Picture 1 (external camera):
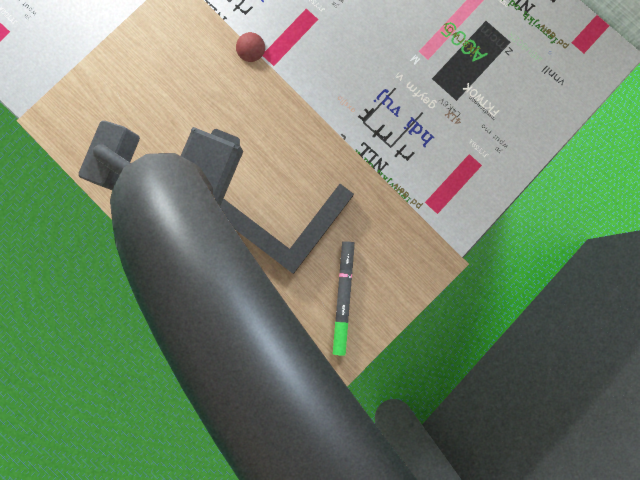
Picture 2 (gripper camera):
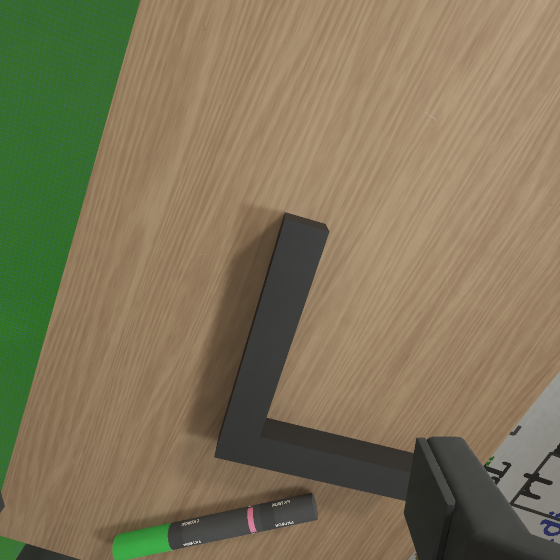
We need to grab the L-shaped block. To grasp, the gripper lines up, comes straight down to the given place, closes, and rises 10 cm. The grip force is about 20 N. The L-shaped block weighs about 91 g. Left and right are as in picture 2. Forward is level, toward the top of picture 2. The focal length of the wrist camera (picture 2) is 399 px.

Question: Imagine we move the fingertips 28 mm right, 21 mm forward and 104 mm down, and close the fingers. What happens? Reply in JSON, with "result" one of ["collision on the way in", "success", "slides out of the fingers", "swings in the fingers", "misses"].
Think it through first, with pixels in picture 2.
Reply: Open fingertips: [195, 258] and [407, 262]
Their height above the table: 27 mm
Way in: clear.
Between the pads: nothing. They close 8 mm short of it.
Answer: {"result": "misses"}

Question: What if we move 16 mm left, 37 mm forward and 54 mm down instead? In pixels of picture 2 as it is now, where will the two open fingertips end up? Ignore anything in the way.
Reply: [31, 256] and [325, 262]

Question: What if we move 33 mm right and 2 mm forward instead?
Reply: [131, 460] and [548, 468]

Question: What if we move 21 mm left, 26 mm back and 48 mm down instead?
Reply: [43, 422] and [308, 427]

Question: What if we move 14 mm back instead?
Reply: [9, 512] and [402, 519]

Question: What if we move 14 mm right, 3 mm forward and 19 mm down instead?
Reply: [89, 409] and [441, 415]

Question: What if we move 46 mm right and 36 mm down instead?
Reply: [212, 382] and [518, 387]
